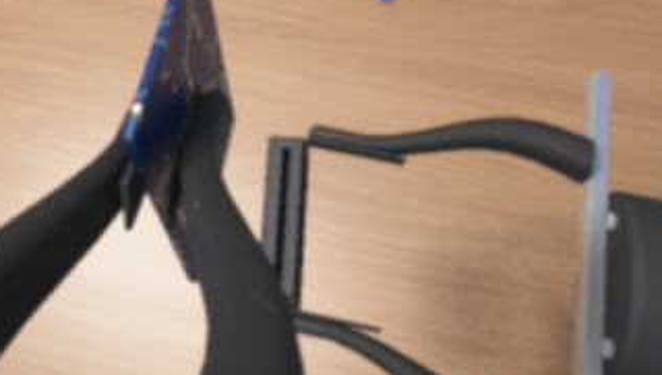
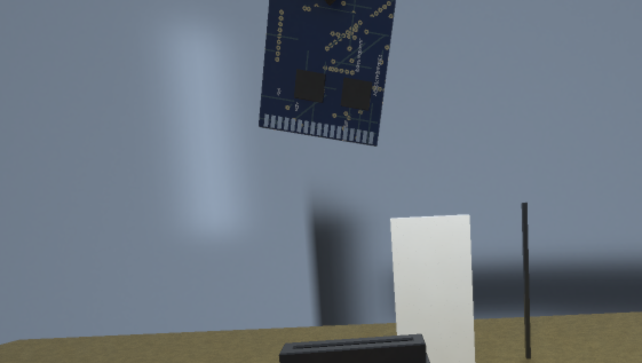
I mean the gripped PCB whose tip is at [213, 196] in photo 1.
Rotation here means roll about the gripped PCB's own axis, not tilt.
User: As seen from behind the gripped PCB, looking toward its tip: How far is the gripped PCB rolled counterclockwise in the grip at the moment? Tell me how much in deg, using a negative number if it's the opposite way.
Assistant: -9
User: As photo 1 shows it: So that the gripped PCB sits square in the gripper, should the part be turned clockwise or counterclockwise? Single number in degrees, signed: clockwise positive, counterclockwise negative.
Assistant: -9
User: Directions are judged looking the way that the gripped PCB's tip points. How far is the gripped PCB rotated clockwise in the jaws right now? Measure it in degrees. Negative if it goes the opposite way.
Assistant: 9
